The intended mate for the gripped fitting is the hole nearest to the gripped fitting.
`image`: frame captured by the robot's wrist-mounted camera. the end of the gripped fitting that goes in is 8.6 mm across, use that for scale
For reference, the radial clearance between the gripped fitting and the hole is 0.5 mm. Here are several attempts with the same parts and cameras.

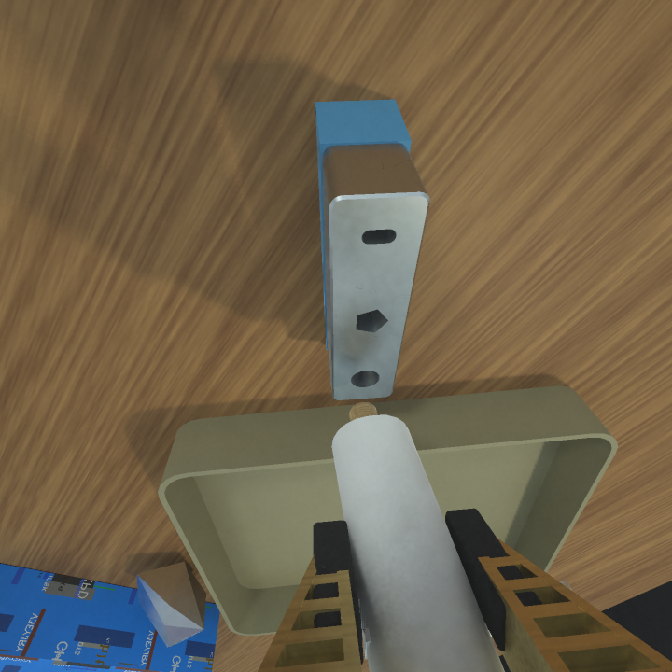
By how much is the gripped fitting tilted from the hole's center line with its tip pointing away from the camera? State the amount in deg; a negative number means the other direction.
16
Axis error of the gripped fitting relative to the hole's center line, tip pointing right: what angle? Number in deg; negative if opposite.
-5
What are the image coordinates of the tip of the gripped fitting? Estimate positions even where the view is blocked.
(362, 412)
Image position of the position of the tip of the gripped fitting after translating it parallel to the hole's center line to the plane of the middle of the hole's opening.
(358, 381)
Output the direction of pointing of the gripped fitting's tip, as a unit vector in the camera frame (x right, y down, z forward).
[-0.14, -0.54, 0.83]
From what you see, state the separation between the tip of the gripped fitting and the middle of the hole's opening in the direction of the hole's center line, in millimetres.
11.6

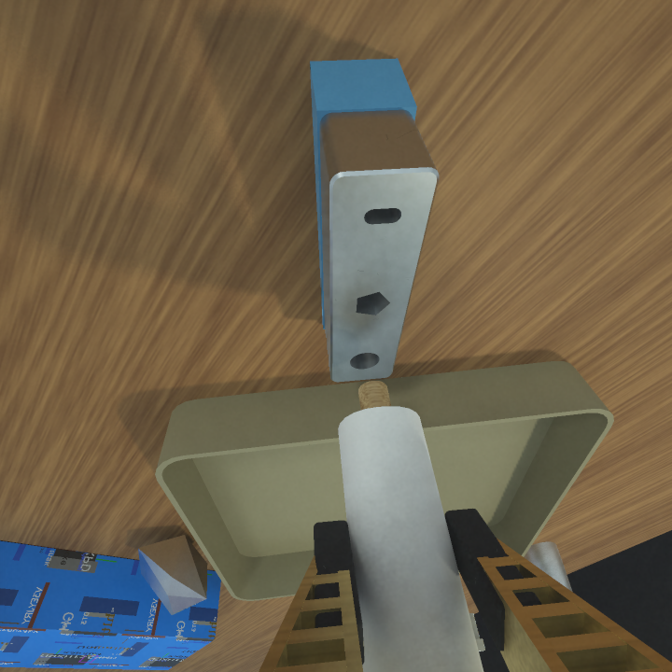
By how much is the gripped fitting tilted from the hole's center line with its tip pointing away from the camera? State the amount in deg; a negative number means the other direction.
5
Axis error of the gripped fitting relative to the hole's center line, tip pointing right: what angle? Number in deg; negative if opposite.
0
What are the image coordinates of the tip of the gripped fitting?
(372, 388)
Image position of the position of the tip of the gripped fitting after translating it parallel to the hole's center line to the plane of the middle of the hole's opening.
(366, 353)
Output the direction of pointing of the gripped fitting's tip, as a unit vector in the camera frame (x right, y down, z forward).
[-0.08, -0.75, 0.65]
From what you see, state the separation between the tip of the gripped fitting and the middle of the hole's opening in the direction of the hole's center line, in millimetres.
12.3

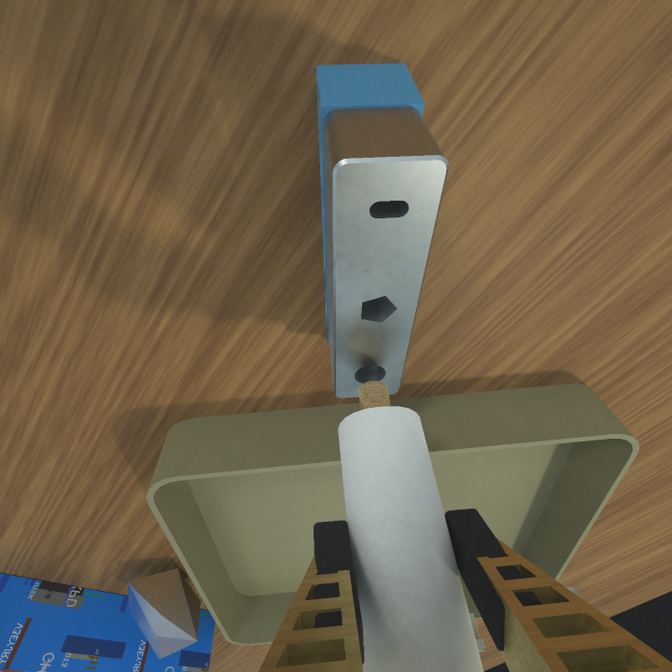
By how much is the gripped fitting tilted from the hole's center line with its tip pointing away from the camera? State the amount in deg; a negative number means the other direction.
0
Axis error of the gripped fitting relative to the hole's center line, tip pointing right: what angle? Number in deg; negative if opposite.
0
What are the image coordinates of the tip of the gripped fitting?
(372, 388)
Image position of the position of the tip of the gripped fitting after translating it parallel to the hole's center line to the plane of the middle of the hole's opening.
(370, 374)
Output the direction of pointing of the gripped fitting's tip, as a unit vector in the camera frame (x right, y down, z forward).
[-0.08, -0.75, 0.65]
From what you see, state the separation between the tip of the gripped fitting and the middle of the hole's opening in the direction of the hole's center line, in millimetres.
5.0

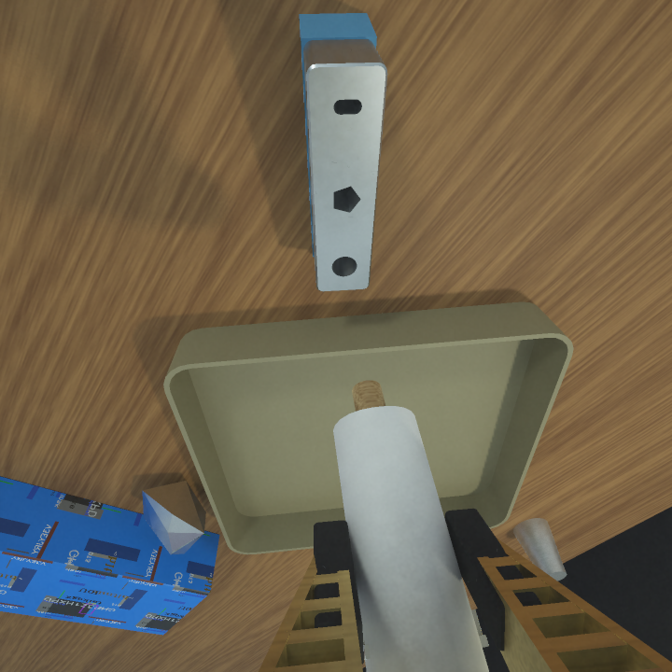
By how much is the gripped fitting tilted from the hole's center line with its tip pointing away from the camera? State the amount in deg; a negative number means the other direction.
-1
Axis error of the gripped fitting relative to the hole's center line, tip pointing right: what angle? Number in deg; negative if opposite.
-3
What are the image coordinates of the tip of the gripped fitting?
(366, 388)
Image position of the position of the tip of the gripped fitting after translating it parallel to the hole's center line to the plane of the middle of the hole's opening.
(347, 268)
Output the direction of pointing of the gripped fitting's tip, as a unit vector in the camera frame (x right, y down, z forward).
[-0.13, -0.76, 0.64]
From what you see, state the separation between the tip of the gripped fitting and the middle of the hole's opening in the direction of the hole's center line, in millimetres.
54.6

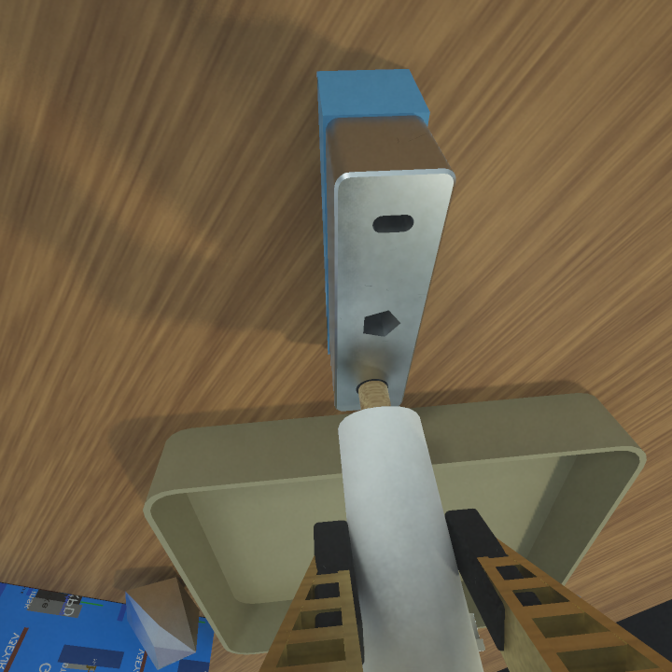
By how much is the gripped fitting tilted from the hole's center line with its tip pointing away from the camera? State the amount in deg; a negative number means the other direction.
0
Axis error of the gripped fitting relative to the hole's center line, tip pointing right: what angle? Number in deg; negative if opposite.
0
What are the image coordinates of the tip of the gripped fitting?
(372, 388)
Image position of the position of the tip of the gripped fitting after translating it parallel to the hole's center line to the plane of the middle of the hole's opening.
(372, 388)
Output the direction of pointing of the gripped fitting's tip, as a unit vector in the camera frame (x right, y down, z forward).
[-0.08, -0.75, 0.65]
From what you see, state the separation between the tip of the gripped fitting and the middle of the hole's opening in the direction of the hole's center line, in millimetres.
0.2
